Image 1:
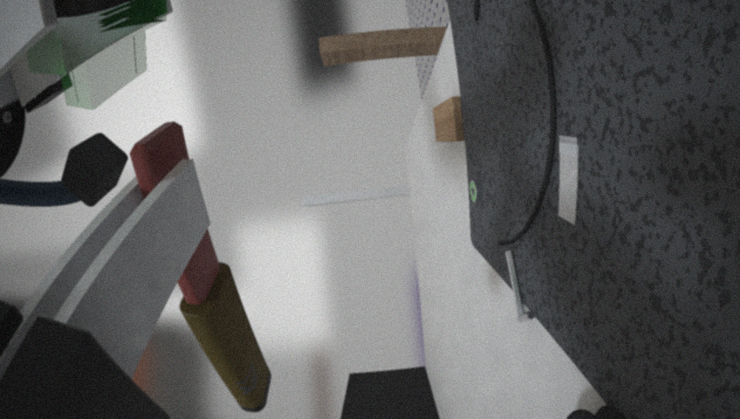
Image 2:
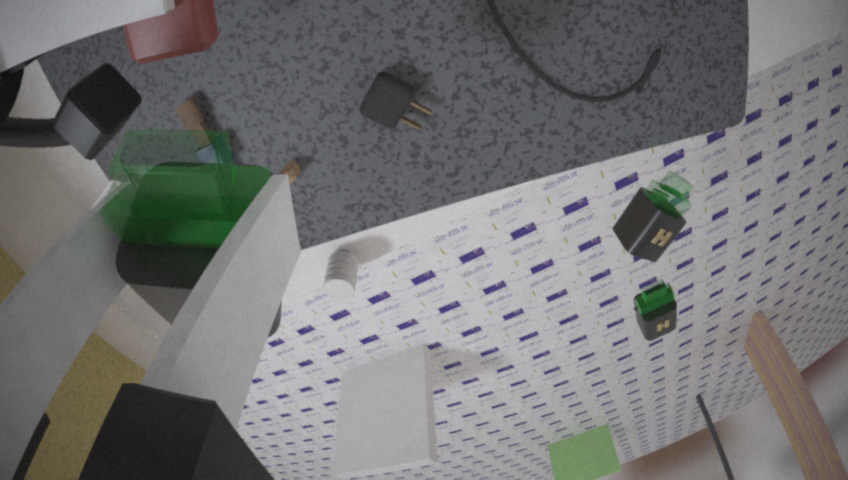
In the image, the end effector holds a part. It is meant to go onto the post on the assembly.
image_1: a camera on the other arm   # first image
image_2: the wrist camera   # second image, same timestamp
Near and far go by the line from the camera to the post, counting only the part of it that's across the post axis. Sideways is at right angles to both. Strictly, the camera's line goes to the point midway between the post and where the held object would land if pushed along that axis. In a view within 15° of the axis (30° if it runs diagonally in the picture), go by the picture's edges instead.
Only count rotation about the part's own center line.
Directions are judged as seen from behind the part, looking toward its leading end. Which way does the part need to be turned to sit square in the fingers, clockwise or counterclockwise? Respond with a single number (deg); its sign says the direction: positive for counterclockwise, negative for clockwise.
+5
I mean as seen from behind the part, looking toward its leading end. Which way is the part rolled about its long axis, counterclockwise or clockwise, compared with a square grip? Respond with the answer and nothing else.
Clockwise
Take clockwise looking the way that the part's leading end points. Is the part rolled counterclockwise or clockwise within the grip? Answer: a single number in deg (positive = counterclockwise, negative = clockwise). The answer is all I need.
-5
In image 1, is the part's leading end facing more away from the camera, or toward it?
Away
